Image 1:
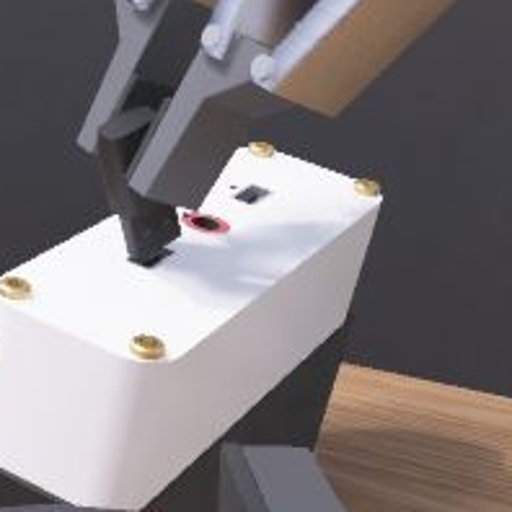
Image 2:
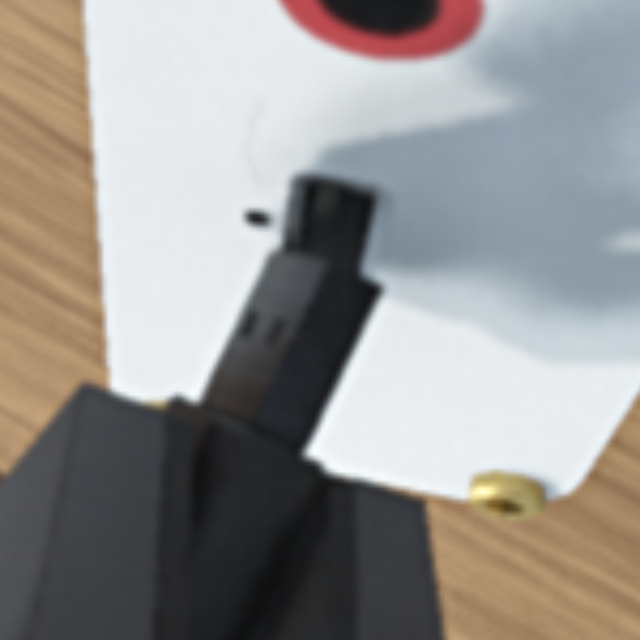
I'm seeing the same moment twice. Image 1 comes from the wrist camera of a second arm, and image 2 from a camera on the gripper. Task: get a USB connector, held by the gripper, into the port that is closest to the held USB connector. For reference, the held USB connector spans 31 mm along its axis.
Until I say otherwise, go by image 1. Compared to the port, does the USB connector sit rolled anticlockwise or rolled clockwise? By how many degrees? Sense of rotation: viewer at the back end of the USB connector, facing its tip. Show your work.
Across its tip, its midline runs from [133, 258] to [177, 232]
Matched to the port, that would run from [142, 261] to [167, 228]
So it's rolled about 25° clockwise
=> clockwise, 25°
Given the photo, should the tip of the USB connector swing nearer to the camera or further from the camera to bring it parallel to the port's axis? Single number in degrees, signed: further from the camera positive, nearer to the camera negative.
-15
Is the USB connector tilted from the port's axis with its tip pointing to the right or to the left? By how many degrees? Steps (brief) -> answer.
Tip at [155, 245]
30 mm back along its center line: [128, 127]
If it were straight, that would be at [185, 114]
The difference has a component of 52.2 px to the left
At about 4.9 px/mm, that's 52.2 / 4.9 = 10.7 mm
Its back end leans asin(10.7 / 30) = 21° that way, so its tip points to the right
=> right, 21°
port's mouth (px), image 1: [152, 256]
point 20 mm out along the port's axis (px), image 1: [172, 171]
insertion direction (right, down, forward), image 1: [-0.17, 0.87, 0.47]
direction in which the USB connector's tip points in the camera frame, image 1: [0.23, 0.76, 0.61]
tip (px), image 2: [326, 266]
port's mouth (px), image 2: [333, 232]
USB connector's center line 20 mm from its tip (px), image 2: [197, 534]
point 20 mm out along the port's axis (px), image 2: [275, 503]
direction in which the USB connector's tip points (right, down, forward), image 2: [0.43, -0.90, 0.07]
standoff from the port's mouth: 2.7 mm
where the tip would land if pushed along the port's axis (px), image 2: [333, 232]
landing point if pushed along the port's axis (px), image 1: [152, 256]
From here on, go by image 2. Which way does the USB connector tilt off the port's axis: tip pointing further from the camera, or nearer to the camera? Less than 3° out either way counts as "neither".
nearer
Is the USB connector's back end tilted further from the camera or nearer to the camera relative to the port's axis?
further
